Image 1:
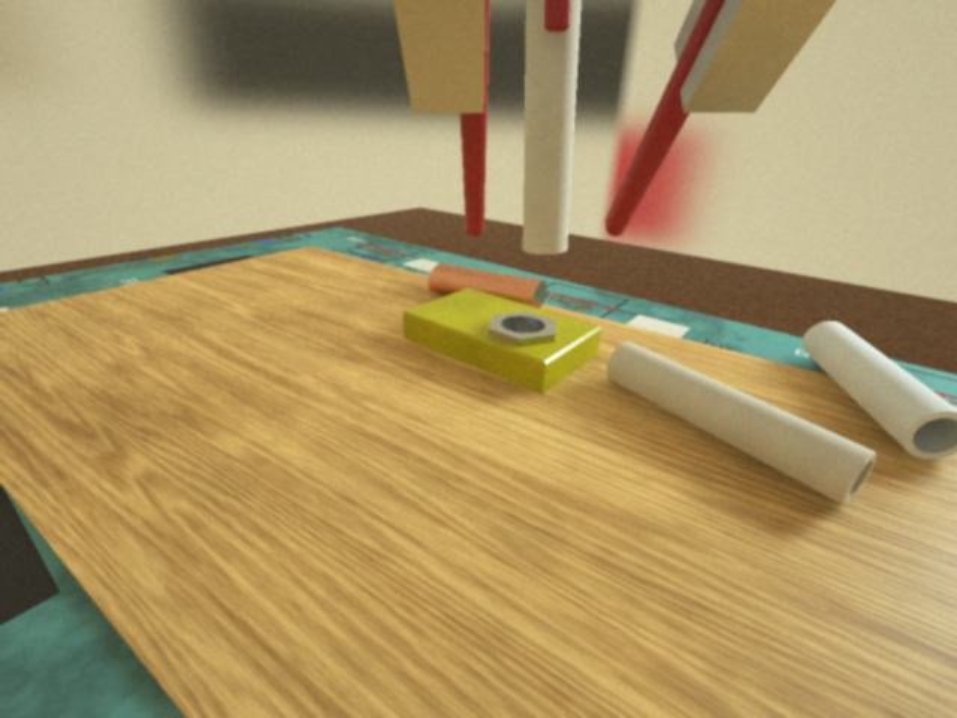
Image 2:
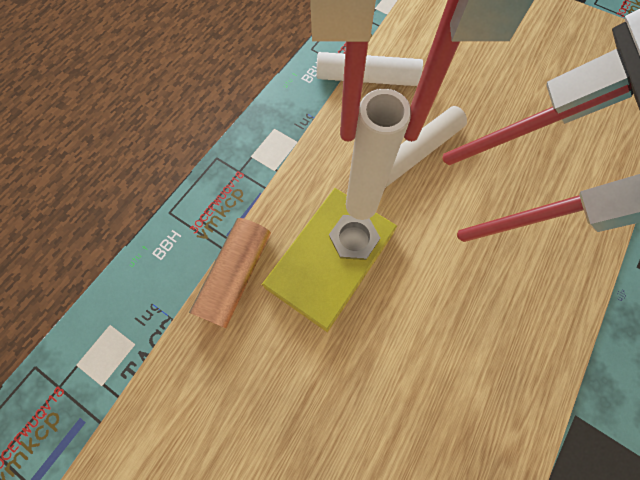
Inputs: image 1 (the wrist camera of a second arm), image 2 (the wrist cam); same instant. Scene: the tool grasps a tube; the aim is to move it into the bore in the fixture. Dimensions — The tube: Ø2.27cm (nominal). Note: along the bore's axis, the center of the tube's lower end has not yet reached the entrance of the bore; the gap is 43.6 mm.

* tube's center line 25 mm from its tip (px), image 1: [546, 198]
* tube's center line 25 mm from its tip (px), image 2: [365, 190]
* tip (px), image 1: [544, 248]
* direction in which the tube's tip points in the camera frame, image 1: [0.03, 0.89, 0.45]
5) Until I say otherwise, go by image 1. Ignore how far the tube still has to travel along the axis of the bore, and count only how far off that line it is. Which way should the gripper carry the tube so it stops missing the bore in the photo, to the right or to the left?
It should carry it to the left.
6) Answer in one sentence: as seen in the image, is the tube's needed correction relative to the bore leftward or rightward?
Its needed correction is leftward.
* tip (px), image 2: [361, 204]
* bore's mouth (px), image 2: [354, 236]
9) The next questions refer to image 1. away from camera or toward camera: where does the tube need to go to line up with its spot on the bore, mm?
away from camera, 2 mm
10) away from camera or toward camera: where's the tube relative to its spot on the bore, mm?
toward camera, 2 mm
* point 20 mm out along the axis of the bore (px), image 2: [356, 227]
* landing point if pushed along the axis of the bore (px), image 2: [357, 227]
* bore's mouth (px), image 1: [523, 324]
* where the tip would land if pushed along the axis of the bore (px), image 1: [537, 326]
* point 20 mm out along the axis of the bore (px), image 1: [525, 290]
